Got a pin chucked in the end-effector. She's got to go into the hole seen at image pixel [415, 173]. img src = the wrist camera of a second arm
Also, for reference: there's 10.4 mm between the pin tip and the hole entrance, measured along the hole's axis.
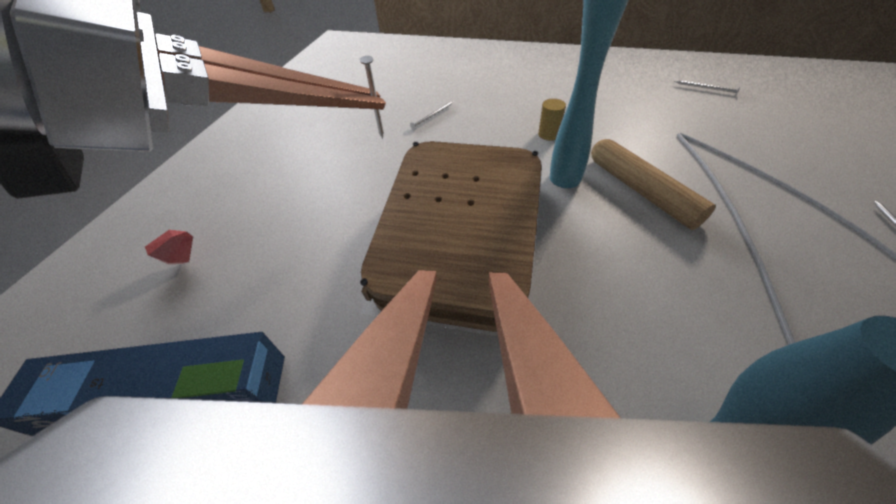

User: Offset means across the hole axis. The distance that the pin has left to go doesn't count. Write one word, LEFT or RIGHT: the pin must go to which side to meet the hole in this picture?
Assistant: RIGHT
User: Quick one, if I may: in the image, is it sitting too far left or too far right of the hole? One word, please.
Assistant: left
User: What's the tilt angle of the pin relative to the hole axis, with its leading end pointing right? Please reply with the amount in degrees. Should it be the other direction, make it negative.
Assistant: -3
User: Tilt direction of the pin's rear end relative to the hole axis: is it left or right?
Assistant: right
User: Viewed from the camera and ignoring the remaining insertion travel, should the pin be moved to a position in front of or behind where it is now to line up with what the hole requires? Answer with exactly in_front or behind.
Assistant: in_front
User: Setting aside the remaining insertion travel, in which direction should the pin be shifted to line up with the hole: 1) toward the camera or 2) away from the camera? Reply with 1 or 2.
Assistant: 1
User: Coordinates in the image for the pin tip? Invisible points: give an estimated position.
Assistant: [382, 139]
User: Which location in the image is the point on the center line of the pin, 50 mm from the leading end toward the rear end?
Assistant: [368, 71]
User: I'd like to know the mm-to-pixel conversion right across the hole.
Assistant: 1.5
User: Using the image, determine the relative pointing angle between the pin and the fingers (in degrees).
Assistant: 63 degrees
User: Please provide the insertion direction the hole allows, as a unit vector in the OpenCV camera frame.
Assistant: [0.07, 0.57, 0.82]
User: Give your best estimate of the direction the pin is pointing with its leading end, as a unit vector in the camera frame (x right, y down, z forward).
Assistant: [0.02, 0.57, 0.82]
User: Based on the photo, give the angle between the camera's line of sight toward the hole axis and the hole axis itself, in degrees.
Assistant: 47 degrees
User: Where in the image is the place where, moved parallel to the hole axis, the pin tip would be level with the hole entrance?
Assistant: [385, 150]
